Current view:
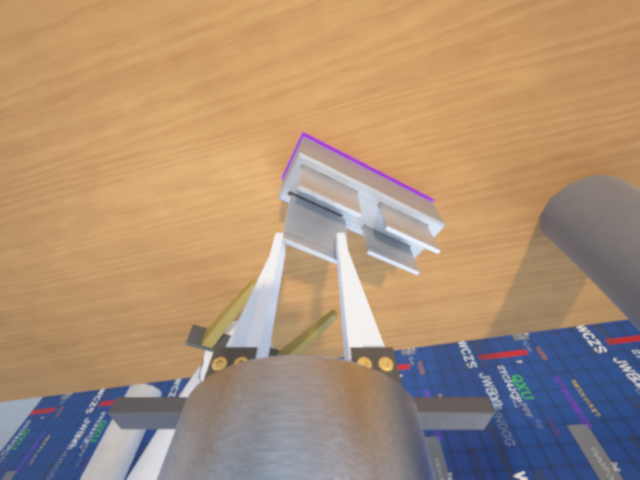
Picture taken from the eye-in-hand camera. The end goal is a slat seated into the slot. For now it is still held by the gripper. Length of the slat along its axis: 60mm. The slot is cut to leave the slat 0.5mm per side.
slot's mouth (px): (315, 205)
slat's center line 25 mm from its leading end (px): (317, 225)
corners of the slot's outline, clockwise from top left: (289, 191), (343, 215), (340, 219), (287, 195)
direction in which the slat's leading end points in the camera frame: [0.02, -0.59, 0.81]
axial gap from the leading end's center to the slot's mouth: 6.1 mm
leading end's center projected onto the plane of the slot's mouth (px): (318, 205)
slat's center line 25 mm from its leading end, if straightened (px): (317, 225)
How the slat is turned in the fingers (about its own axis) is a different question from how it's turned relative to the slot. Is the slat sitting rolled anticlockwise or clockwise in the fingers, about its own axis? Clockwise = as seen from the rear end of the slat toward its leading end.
clockwise
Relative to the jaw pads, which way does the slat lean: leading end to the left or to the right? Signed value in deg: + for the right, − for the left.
1
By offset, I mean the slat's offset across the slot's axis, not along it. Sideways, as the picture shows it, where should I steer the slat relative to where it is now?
Further left
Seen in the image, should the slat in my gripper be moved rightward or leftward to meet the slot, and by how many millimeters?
Leftward, 2.4 mm
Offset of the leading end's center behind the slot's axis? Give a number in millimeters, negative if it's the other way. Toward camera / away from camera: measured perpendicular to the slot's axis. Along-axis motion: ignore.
-0.6
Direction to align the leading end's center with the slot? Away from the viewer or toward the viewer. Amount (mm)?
0.6 mm away
